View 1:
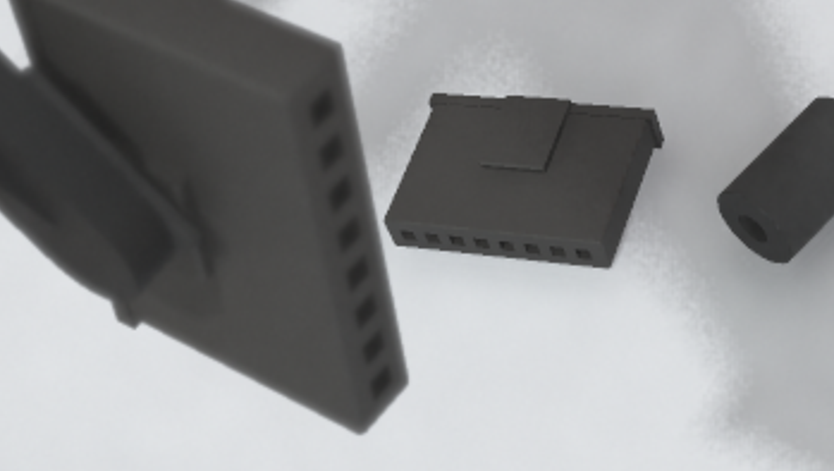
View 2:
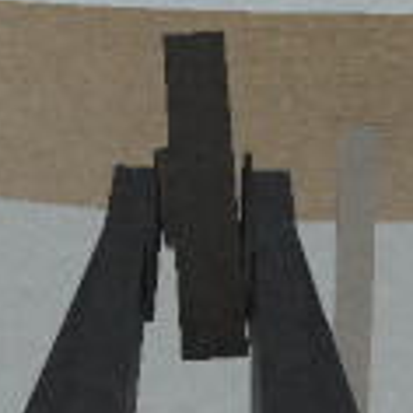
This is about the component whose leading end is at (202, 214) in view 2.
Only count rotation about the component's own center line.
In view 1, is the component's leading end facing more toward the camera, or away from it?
toward
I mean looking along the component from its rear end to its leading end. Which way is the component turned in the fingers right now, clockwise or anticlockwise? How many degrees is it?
anticlockwise, 6°
